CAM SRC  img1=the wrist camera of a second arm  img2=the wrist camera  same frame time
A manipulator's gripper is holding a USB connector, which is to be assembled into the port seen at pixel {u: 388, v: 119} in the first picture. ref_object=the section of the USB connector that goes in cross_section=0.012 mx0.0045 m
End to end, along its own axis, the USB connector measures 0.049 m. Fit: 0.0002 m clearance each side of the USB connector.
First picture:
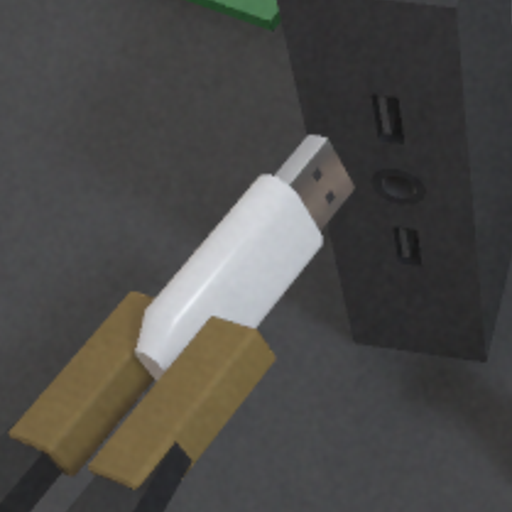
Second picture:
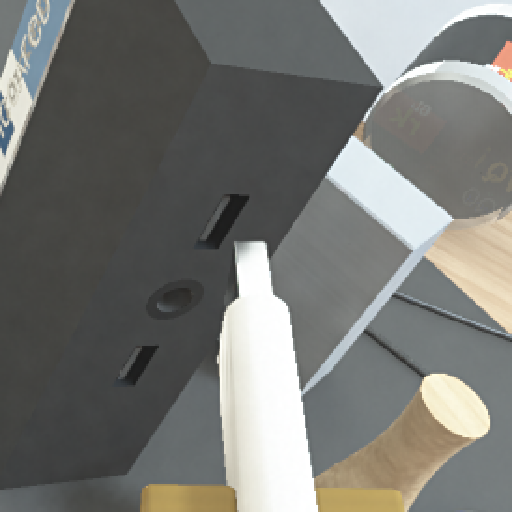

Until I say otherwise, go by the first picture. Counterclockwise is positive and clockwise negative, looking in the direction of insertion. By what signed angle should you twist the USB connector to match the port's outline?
-19°
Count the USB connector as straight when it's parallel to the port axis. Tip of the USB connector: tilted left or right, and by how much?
Right by 18°
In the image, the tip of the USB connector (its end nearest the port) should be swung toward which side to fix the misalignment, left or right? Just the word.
left
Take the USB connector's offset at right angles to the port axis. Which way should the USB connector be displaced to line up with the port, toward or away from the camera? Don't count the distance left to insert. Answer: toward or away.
away
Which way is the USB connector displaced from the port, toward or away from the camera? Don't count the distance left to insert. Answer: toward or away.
toward
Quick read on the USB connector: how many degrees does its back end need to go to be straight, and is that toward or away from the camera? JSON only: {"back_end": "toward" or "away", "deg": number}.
{"back_end": "toward", "deg": 8}
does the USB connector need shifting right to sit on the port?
yes
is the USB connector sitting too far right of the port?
no
